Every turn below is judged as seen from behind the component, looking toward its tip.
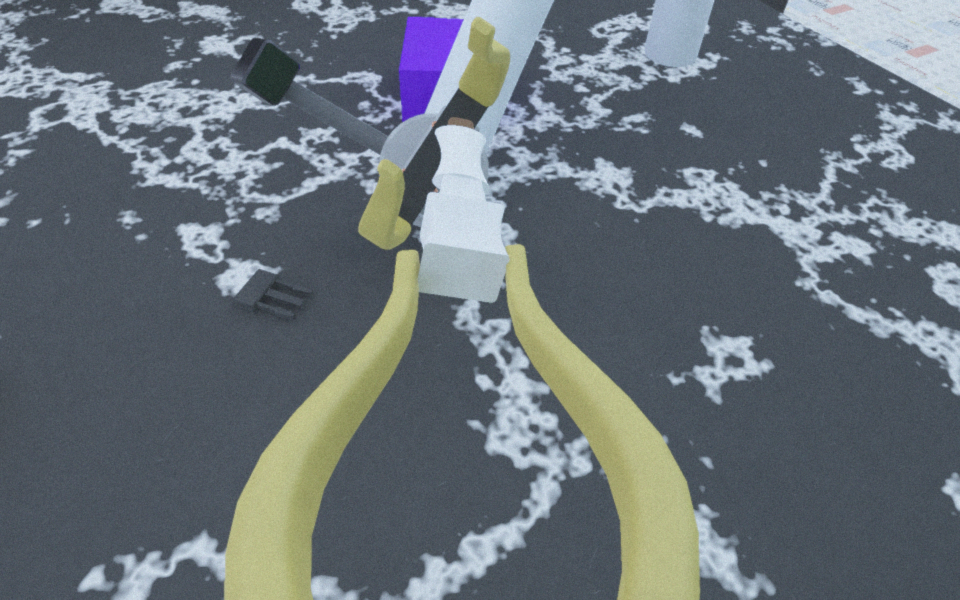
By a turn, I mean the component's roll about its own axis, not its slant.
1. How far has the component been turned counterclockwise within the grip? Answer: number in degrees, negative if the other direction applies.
-15
